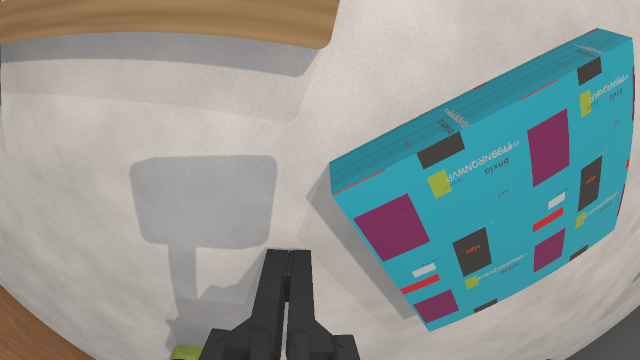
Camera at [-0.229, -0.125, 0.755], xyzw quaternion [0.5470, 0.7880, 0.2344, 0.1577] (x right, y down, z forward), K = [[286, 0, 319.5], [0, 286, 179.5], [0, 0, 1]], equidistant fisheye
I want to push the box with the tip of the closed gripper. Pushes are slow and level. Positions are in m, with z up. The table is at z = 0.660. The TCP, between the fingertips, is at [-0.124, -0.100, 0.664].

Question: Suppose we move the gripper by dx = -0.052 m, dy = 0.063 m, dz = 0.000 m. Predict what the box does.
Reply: It slides along with almost no turn.

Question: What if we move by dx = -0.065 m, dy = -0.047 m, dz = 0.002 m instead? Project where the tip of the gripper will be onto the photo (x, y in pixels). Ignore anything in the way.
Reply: [213, 112]

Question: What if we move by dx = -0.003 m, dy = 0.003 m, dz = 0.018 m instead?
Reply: [295, 294]
